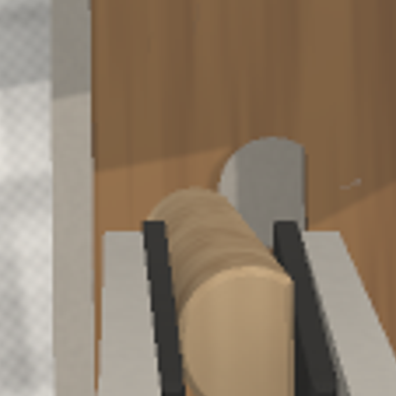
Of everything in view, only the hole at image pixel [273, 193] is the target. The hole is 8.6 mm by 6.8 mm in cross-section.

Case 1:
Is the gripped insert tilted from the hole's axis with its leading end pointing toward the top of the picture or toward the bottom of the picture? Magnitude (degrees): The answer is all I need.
0 deg
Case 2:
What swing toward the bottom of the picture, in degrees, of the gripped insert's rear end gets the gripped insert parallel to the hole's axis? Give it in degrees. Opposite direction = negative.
0
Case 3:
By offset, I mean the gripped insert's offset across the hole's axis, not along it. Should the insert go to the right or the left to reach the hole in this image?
The right
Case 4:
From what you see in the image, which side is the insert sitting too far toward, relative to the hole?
The left
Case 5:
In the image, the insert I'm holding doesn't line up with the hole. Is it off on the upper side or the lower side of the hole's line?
lower
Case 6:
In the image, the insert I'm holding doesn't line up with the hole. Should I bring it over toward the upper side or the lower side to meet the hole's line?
upper
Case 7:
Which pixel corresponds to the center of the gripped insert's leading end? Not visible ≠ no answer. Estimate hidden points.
(195, 243)
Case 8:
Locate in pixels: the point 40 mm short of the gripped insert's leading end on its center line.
(249, 341)
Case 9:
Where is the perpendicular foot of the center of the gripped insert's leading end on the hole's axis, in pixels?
(283, 203)
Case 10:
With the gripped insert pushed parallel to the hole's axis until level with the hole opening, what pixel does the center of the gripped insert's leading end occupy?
(189, 232)
